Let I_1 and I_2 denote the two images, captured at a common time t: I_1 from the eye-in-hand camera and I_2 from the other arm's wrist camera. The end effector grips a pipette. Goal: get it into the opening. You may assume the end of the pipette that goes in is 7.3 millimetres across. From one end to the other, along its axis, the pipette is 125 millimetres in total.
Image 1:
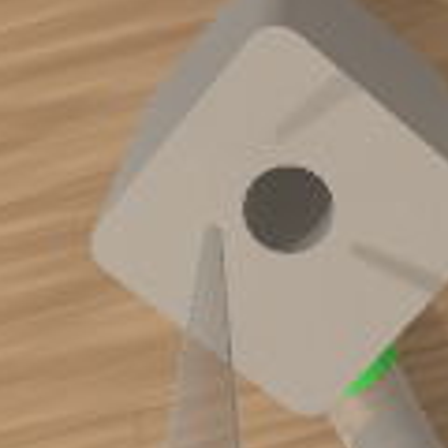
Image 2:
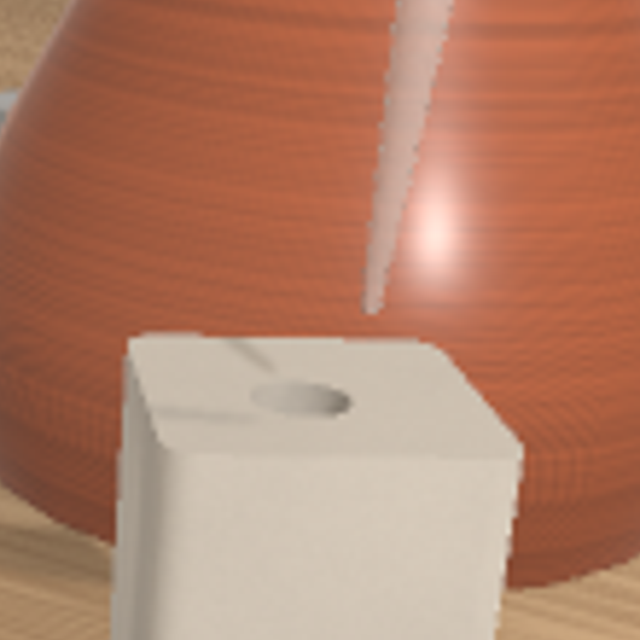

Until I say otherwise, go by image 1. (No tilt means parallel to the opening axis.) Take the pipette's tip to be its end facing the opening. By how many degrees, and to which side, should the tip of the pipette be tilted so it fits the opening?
3° to the right
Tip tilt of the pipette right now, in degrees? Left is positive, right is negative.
+3°
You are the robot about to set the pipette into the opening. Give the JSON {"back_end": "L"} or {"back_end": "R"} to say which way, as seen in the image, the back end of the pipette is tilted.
{"back_end": "R"}
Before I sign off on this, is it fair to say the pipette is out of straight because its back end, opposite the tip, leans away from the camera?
Yes
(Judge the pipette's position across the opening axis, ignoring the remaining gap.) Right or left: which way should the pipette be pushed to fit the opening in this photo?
It should be pushed to the right.
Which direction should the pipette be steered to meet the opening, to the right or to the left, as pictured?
It should be steered to the right.
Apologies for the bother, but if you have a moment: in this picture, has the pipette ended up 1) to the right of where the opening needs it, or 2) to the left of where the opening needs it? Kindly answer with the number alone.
2
